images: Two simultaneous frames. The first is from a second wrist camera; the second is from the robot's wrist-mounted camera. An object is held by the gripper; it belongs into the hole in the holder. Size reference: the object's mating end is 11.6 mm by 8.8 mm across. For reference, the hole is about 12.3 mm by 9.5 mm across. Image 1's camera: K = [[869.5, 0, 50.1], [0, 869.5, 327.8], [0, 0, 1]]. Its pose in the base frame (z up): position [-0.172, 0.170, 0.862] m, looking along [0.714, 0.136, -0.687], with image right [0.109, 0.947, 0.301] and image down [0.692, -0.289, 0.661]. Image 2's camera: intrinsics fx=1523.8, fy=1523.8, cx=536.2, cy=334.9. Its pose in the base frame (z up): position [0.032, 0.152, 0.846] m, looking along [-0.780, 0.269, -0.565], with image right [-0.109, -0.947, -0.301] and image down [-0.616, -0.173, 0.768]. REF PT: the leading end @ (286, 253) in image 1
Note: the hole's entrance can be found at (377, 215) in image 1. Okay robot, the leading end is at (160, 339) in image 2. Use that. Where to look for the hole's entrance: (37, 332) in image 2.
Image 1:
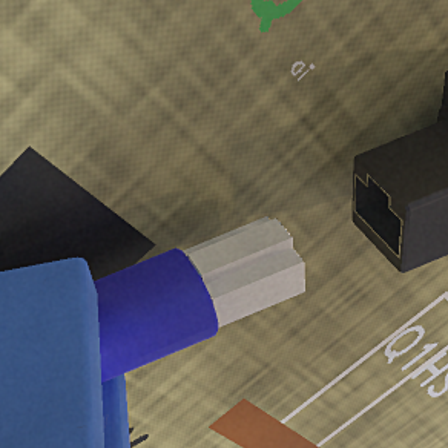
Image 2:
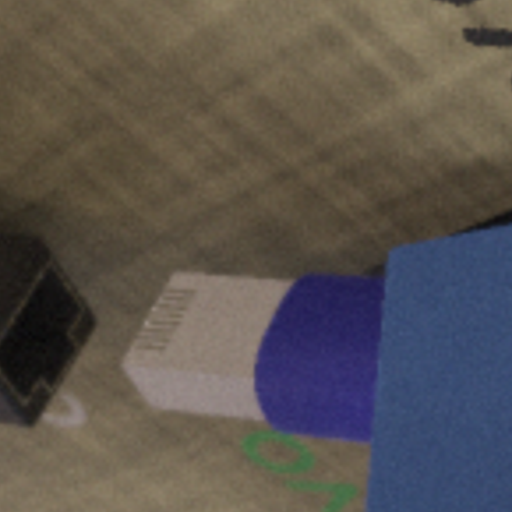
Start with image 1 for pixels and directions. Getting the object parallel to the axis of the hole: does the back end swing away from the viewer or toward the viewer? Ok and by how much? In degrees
1° toward

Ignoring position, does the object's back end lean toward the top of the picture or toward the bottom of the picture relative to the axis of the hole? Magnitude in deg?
0°

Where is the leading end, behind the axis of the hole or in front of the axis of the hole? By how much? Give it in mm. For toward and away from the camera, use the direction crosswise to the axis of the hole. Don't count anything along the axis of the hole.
0.8 mm behind
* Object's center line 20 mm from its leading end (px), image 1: (167, 302)
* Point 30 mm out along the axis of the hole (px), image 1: (198, 288)
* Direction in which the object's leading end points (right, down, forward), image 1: [0.92, -0.38, 0.03]
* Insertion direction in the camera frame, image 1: [0.93, -0.38, 0.04]
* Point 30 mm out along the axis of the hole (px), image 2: (295, 361)
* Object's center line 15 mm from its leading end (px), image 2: (294, 351)
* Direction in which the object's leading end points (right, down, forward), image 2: [-0.92, -0.08, 0.37]
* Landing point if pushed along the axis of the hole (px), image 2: (36, 325)
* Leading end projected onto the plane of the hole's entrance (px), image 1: (375, 217)

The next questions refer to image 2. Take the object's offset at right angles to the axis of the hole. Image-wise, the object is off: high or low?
High

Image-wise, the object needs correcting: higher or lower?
Lower
